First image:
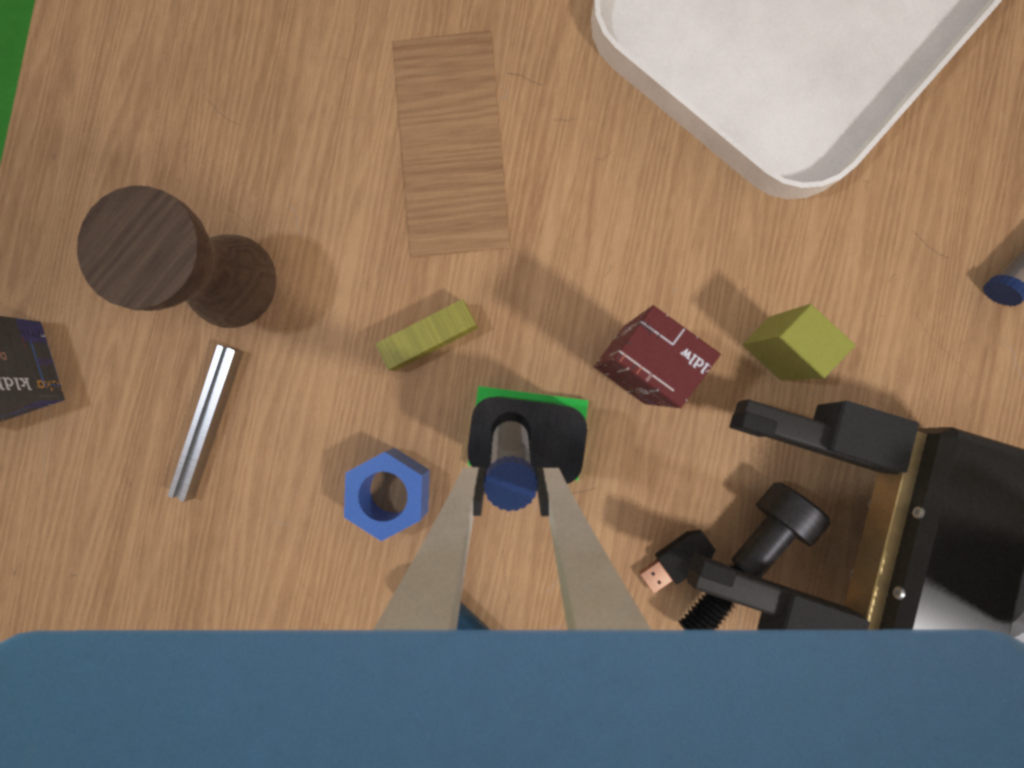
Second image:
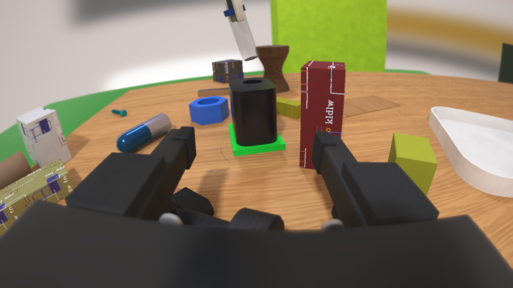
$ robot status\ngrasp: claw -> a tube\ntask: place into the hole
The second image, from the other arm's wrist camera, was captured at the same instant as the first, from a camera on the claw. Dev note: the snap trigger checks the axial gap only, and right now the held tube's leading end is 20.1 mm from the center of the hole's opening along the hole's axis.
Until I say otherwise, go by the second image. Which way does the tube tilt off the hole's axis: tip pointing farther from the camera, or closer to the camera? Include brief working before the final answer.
If it were straight, the tube would be seen about 84° from end-on
It's seen about 77° from end-on
Its rear end leans 84 - 77 = 7° closer to the camera, so its tip points farther from the camera
Answer: farther

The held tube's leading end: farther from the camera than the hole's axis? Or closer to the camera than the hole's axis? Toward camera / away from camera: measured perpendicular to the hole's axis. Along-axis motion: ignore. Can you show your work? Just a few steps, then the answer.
Tip at (251,58), hole at (252,81)
Gap along the axis ≈ 20.1 mm
Pushed straight in, it lands at (252,81)
Its miss has a component of 0.2 px closer to the camera
Scale that way ≈ 0.23 px/mm
Offset = 0.2 / 0.23 = 0.9 mm
Answer: closer
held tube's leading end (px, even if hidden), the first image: (510,436)
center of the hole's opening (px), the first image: (510,432)
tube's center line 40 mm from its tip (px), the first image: (510,479)
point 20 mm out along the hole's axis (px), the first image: (508,435)
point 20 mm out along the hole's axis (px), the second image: (251,58)
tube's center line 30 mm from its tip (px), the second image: (239,25)
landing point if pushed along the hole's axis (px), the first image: (512,432)

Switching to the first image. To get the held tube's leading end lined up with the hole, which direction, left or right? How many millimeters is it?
left, 0.7 mm

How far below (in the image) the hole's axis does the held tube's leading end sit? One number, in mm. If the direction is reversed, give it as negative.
0.3
